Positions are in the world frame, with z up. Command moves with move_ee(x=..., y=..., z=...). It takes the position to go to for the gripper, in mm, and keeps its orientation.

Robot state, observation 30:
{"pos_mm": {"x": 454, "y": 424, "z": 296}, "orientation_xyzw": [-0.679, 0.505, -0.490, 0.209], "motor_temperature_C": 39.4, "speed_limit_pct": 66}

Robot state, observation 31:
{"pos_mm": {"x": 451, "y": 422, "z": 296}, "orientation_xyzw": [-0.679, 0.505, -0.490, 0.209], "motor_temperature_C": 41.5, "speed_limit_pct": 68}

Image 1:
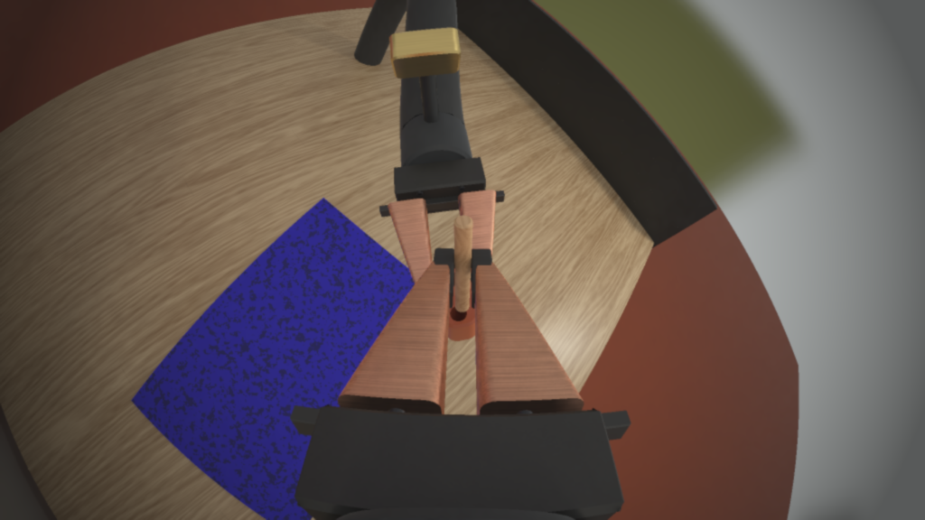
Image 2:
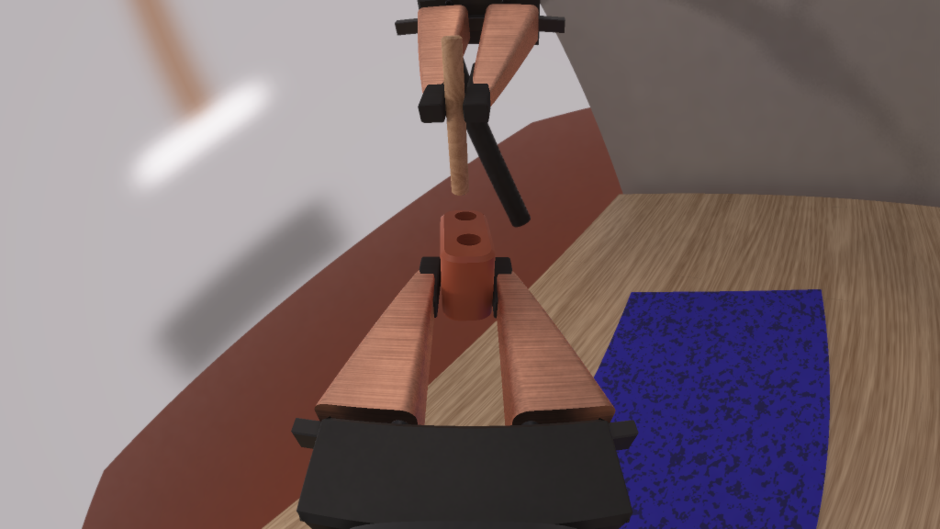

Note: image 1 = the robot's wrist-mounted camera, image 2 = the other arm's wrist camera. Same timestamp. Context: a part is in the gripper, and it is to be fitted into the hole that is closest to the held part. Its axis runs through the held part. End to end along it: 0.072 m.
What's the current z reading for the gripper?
296
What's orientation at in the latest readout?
[-0.679, 0.505, -0.490, 0.209]
